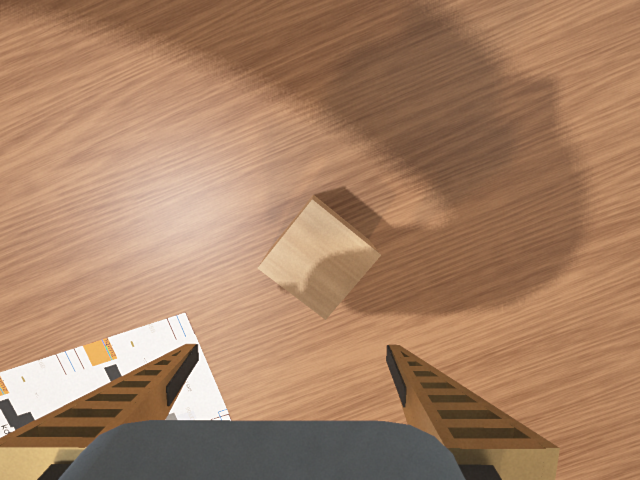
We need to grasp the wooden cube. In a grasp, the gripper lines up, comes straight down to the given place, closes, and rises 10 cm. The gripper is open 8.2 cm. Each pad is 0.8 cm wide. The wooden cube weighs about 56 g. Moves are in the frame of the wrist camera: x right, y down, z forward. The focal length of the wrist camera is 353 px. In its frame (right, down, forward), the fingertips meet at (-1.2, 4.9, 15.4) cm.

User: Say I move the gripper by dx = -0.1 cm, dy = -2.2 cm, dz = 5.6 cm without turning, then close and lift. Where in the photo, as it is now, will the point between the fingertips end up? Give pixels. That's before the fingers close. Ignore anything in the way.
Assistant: (297, 286)

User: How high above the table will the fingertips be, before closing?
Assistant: 2.0 cm

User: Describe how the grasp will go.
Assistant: It slips out as the fingers close.
